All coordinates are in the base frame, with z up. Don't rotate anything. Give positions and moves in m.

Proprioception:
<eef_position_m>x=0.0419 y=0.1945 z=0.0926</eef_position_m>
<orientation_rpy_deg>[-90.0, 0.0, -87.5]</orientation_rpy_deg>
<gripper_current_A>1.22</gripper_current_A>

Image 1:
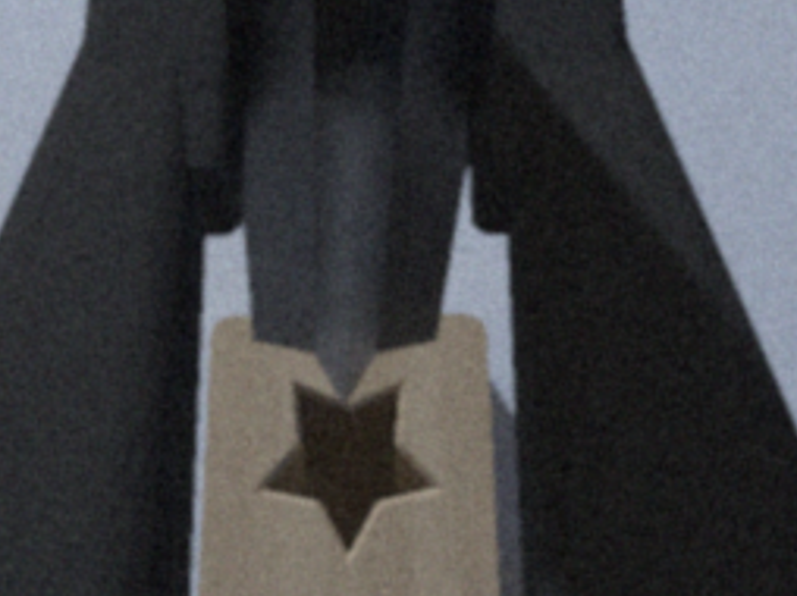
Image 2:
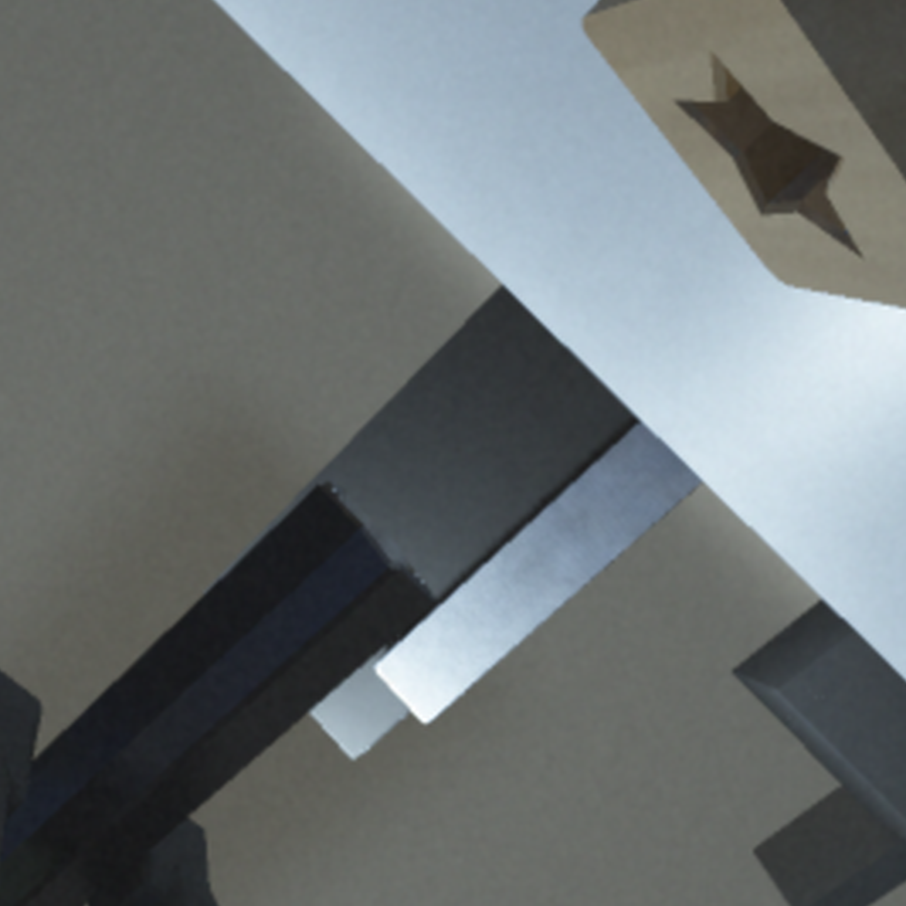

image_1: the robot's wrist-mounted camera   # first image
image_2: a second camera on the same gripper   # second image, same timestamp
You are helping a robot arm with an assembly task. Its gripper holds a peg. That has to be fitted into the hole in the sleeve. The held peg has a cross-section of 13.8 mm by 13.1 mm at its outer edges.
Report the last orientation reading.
[-90.0, 0.0, -87.5]
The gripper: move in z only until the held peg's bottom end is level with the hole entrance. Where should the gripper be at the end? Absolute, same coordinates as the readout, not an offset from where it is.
x=0.0419 y=0.1945 z=0.0577
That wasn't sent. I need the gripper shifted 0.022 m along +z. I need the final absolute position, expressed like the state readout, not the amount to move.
x=0.0419 y=0.1945 z=0.1146
